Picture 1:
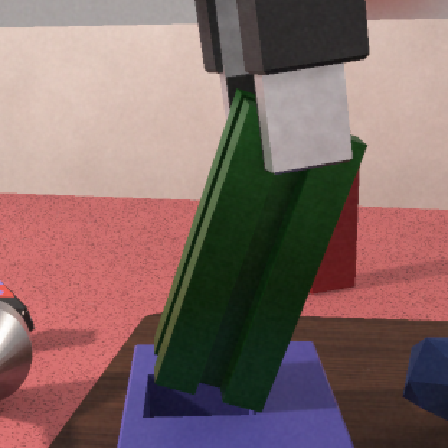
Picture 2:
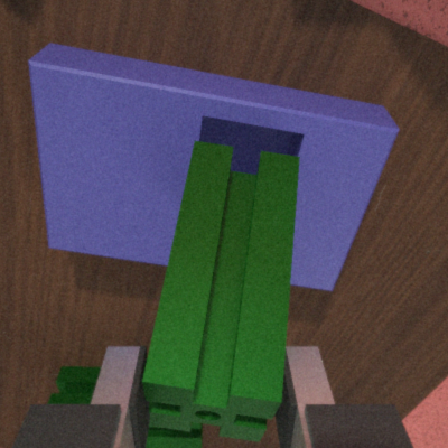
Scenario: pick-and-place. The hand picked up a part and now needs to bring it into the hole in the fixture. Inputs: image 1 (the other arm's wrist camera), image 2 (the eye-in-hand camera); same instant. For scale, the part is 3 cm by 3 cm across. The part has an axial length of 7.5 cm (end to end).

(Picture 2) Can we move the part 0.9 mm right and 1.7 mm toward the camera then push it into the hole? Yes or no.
No. Swing the part's tail end 7 degrees right and 18 degrees toward the camera, pivoting on its tip. Twist it 3 degrees clockwise, as seen from its tail end. Then make that move, and guide it straight in.
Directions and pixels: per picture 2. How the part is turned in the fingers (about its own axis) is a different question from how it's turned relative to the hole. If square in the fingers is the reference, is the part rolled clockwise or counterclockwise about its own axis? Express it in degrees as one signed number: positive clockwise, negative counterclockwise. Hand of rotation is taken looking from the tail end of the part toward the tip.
4
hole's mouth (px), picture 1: [199, 393]
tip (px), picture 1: [205, 374]
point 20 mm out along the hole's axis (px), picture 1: [197, 326]
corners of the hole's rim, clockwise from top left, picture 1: [148, 374], [249, 372], [256, 414], [142, 417]
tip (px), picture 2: [240, 189]
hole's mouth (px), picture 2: [243, 176]
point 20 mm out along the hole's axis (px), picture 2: [244, 205]
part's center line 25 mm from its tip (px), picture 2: [231, 253]
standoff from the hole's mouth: 6.1 mm
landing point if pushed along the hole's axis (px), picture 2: [240, 181]
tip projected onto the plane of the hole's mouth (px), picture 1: [205, 394]
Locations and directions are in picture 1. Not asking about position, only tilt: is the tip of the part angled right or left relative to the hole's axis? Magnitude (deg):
left, 19 degrees
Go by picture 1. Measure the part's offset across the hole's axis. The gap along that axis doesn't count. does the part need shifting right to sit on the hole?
no
